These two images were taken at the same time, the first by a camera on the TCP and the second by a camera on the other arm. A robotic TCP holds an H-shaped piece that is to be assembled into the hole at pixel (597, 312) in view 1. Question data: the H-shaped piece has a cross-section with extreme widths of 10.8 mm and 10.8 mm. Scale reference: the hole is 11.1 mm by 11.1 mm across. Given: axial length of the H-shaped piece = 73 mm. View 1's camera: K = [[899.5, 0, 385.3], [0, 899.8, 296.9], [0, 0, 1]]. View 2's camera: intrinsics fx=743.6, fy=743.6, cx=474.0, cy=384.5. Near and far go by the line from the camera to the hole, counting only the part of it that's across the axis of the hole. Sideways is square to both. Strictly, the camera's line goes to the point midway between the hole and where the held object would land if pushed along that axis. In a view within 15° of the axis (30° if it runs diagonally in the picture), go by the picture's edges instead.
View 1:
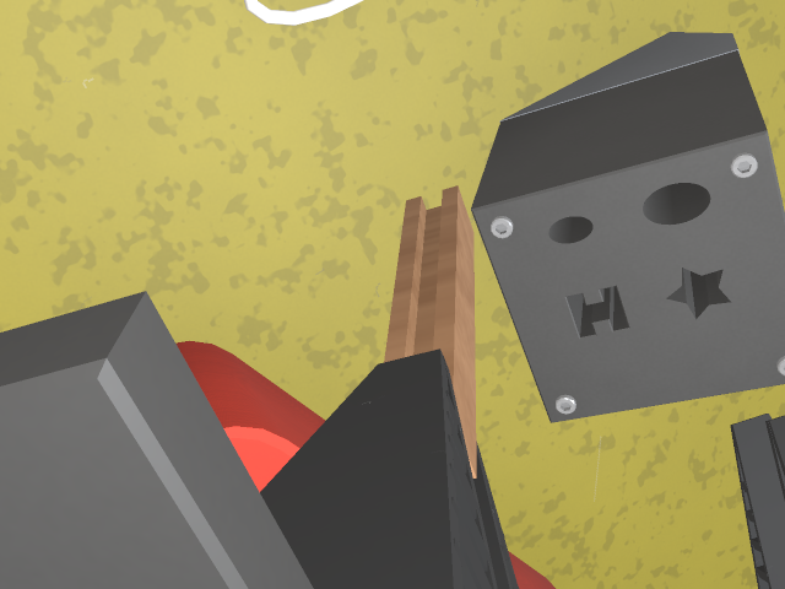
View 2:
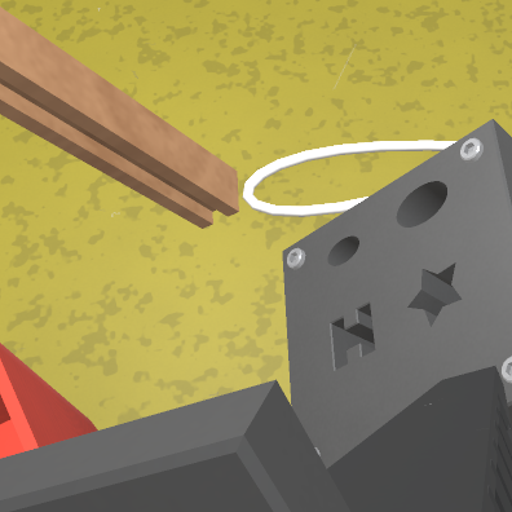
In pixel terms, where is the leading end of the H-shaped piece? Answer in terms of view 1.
(440, 215)
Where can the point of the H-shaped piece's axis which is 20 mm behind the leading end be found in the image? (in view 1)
(437, 263)
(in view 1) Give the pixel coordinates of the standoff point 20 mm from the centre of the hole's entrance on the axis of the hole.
(594, 363)
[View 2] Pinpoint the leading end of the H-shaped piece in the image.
(221, 201)
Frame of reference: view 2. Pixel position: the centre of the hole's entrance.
(351, 336)
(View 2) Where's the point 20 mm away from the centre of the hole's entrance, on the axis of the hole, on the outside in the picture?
(277, 303)
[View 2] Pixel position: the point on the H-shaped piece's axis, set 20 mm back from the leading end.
(149, 155)
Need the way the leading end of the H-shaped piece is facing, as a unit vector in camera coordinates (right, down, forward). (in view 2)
[0.44, 0.25, 0.86]
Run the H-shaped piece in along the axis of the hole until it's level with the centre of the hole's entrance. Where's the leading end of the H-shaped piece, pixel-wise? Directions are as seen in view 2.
(274, 230)
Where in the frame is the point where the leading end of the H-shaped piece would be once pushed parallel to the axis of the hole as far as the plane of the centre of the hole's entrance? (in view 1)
(452, 184)
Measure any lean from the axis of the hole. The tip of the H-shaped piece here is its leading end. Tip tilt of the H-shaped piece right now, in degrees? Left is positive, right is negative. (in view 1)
+8°
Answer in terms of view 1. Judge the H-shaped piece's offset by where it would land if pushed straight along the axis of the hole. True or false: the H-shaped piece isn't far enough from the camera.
True
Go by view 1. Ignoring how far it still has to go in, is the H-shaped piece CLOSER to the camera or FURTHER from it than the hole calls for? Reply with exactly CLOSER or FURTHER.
CLOSER
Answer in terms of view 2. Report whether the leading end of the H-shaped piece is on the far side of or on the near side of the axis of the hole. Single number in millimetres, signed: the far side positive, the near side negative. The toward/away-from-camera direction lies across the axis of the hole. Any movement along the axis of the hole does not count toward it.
42
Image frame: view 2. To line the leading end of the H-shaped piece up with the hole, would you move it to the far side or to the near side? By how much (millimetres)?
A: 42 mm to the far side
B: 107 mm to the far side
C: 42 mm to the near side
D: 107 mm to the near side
C
